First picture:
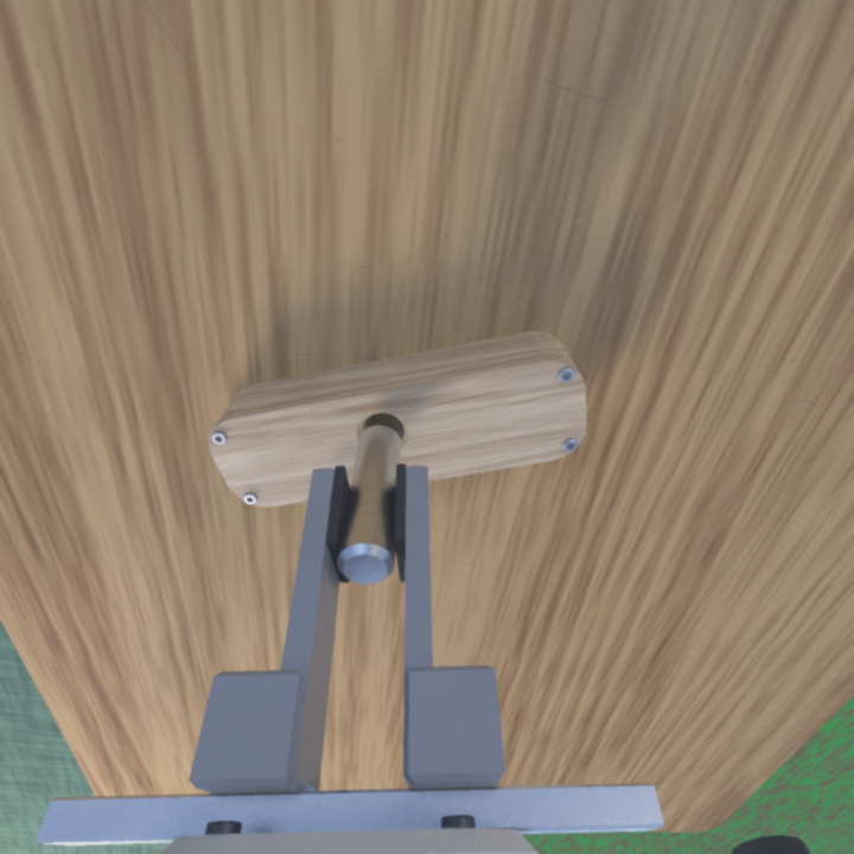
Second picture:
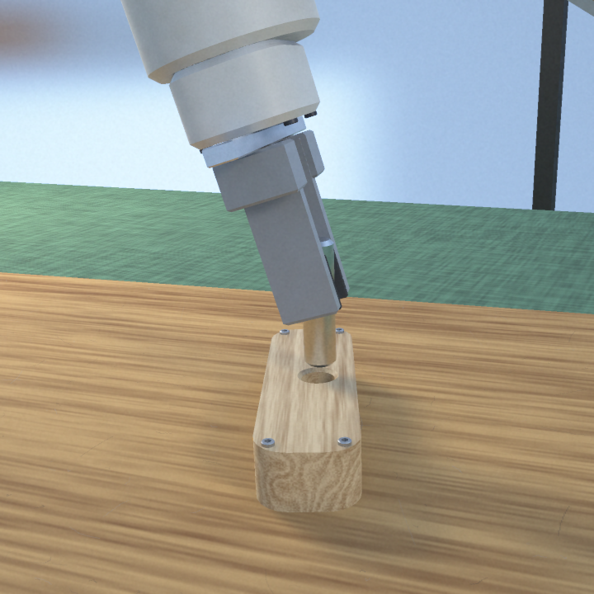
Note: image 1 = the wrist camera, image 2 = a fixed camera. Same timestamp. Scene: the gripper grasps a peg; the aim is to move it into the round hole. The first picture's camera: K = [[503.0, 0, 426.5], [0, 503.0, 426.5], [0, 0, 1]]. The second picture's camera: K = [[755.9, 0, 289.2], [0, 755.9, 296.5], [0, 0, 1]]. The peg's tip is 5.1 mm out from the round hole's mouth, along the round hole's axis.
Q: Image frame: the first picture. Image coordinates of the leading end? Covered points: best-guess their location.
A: (380, 440)
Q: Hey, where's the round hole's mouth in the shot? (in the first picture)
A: (382, 433)
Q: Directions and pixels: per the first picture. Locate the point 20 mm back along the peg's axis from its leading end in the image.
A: (375, 483)
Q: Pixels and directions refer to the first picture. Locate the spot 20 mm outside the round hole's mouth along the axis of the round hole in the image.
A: (378, 474)
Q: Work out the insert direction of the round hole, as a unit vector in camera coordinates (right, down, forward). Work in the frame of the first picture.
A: [-0.01, -0.54, 0.84]
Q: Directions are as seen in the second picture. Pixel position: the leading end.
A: (320, 362)
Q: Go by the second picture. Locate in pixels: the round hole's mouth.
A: (317, 375)
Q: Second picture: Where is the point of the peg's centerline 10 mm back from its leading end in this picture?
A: (319, 338)
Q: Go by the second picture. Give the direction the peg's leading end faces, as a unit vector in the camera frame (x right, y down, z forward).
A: [0.04, 0.96, 0.29]
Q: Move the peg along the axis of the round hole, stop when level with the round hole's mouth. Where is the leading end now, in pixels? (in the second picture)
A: (320, 374)
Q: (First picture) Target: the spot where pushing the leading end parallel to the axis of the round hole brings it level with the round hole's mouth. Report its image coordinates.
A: (381, 431)
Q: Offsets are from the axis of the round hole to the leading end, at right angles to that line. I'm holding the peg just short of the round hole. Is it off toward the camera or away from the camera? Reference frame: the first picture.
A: It's off toward the camera.
